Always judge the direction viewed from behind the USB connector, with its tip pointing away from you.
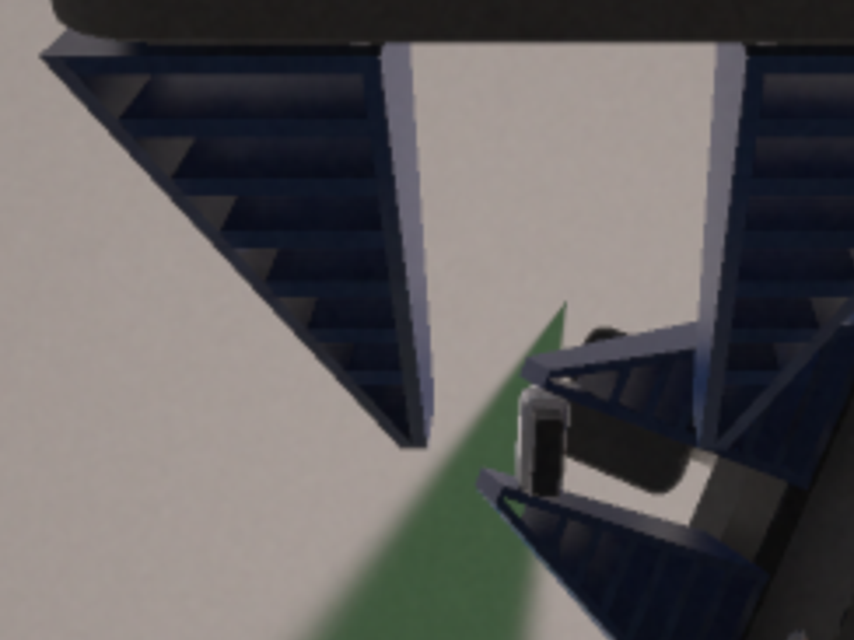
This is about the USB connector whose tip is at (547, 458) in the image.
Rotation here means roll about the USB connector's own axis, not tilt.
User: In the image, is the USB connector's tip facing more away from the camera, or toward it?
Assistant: Toward
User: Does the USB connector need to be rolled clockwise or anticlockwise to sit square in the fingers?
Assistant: Anticlockwise
